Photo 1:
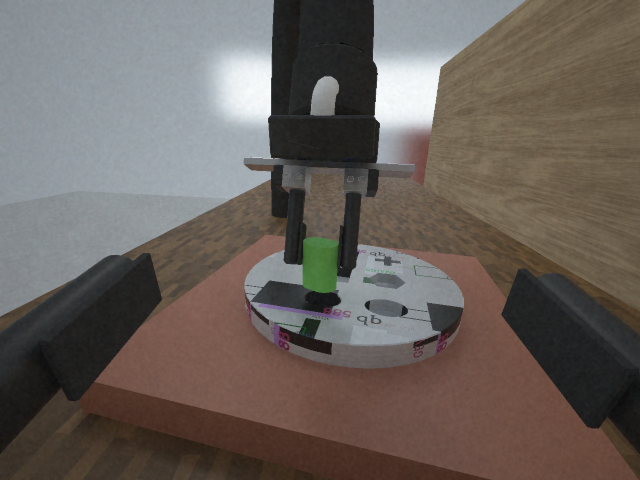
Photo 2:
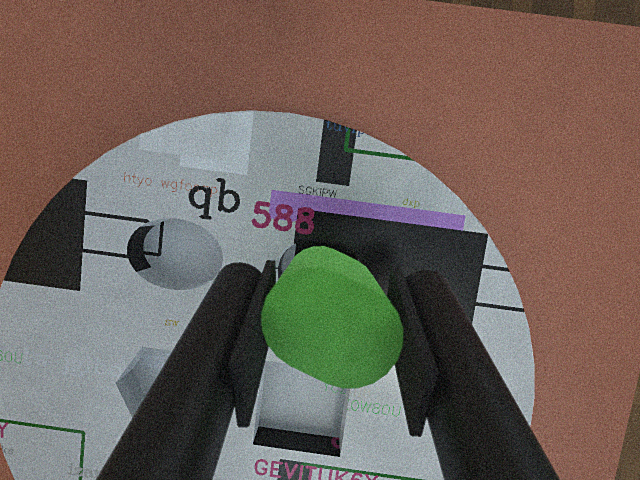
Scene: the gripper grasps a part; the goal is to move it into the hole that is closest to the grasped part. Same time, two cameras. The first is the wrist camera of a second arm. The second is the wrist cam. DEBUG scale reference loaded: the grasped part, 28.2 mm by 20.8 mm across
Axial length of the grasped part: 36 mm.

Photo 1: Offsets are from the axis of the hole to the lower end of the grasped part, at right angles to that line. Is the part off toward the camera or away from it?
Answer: away
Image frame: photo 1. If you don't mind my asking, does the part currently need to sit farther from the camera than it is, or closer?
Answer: closer
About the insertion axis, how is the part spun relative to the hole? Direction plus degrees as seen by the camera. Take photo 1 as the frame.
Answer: CW 19°
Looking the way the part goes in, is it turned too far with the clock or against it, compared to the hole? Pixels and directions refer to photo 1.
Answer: With it
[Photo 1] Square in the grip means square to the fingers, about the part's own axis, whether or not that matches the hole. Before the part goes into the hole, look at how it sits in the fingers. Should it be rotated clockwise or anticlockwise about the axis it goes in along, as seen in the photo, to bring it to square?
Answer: It should be rotated anticlockwise.
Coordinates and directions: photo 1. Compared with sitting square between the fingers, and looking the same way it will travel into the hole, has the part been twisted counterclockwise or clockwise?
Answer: clockwise
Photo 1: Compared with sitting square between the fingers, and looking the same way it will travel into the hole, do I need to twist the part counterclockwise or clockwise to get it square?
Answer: counterclockwise
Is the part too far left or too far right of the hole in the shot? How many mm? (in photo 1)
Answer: Left, 3.4 mm
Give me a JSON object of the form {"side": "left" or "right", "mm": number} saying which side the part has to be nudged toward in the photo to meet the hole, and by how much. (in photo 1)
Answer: {"side": "right", "mm": 3.4}
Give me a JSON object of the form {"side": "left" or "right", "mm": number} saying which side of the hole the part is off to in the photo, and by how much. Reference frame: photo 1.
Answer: {"side": "left", "mm": 3.4}
